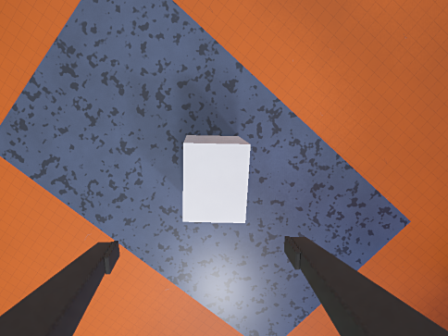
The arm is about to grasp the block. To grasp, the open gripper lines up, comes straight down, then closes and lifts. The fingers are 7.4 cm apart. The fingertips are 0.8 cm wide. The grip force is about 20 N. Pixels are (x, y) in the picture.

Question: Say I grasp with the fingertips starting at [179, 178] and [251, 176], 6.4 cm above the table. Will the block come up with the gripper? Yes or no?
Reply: Yes
